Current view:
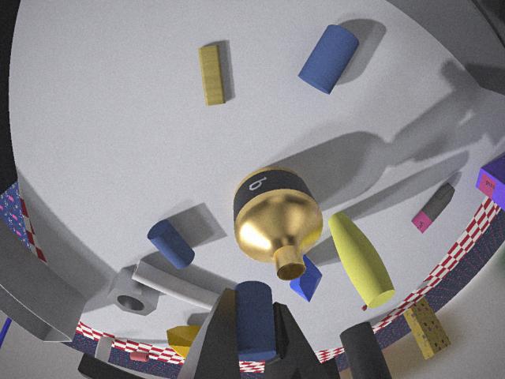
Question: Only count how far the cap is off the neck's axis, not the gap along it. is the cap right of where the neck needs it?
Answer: no
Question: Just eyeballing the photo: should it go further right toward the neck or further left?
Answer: It should go further right.
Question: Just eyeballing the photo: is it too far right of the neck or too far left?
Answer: It's too far left.
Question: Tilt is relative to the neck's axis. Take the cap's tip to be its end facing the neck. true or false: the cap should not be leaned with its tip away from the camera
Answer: true
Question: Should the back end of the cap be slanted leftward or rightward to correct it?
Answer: It should be slanted rightward.
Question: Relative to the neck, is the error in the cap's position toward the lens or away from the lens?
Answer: Away from the lens
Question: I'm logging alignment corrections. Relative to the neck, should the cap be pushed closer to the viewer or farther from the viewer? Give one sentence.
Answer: It should be pushed closer to the viewer.
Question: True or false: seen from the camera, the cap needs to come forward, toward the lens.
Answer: True
